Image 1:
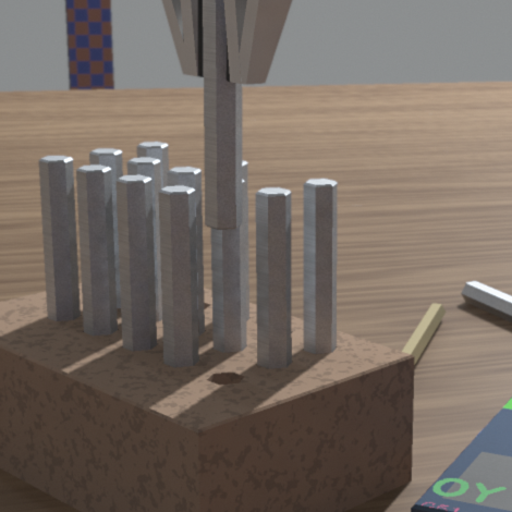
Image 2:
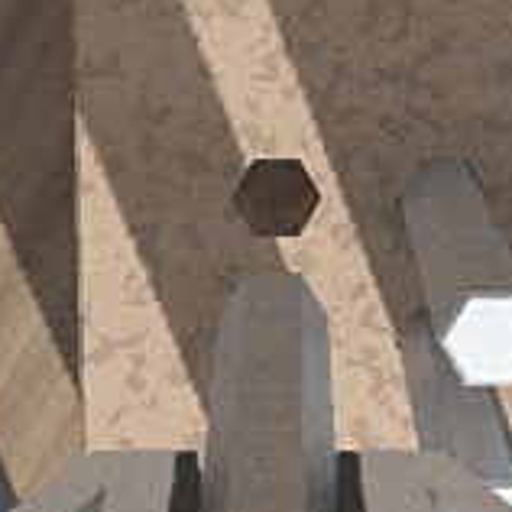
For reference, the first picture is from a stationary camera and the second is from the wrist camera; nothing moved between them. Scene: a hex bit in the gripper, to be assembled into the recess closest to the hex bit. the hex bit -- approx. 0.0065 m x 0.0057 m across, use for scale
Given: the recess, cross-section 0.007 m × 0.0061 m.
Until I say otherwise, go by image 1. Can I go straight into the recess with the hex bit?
Yes. It's lined up and straight, so guide it straight in.

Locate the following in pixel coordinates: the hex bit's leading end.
(223, 226)

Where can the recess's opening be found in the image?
(225, 378)

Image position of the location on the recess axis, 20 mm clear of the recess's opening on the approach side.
(224, 271)

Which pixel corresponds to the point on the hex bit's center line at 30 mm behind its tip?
(222, 52)

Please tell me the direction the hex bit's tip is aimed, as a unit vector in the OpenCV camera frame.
[-0.04, 0.96, 0.28]

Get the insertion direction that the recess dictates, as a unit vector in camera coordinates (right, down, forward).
[-0.03, 0.96, 0.27]

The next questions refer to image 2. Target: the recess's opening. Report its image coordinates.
(276, 197)

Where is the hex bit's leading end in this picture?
(274, 315)

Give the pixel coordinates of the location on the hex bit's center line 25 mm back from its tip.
(268, 484)

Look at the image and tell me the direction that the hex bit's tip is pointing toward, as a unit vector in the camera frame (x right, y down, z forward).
[0.01, -0.19, 0.98]

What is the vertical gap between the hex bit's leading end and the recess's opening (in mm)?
28.2 mm

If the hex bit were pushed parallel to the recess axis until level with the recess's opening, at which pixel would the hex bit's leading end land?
(274, 197)

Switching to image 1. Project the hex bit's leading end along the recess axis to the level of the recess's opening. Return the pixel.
(226, 378)
